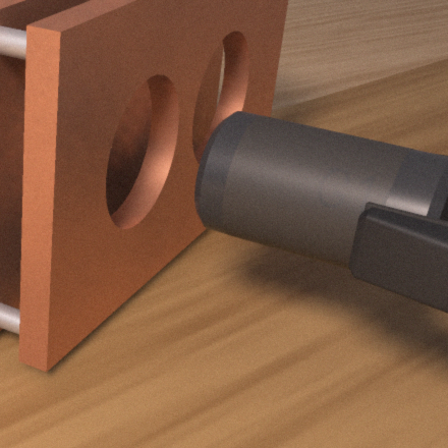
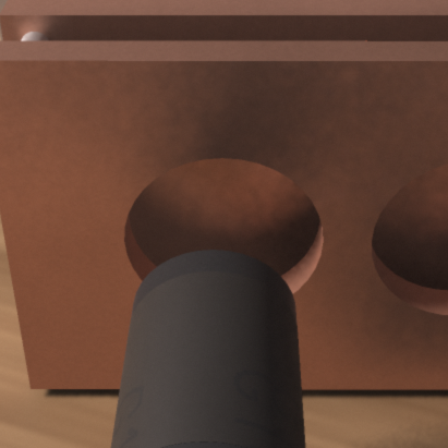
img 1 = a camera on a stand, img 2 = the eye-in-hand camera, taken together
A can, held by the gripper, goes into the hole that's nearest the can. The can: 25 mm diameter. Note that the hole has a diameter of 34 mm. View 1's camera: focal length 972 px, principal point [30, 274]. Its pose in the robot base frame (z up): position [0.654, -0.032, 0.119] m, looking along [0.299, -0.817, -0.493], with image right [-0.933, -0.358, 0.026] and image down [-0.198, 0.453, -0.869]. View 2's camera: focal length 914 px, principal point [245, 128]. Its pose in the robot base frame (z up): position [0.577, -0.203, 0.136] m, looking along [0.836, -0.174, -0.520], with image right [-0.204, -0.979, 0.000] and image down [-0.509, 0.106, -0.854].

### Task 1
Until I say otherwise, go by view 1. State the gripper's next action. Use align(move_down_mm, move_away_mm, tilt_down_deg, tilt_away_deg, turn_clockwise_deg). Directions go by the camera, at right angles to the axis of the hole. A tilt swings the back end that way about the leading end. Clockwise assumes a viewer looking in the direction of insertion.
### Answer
align(0.6, 1.3, 0, 0, 0)
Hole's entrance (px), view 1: [144, 153]
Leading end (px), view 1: [216, 168]
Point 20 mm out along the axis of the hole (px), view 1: [230, 175]
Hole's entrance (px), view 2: [223, 241]
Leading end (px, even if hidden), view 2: [215, 304]
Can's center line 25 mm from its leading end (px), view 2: [209, 435]
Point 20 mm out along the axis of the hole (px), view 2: [220, 323]
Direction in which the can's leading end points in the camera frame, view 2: [0.00, -0.52, 0.85]
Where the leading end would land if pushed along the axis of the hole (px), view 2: [218, 236]
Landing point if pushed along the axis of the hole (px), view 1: [142, 149]

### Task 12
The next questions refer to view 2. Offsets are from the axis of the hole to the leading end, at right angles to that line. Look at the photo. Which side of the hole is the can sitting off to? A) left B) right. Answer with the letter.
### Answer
A

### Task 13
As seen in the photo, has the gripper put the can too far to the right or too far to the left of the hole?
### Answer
It has put it too far to the left.
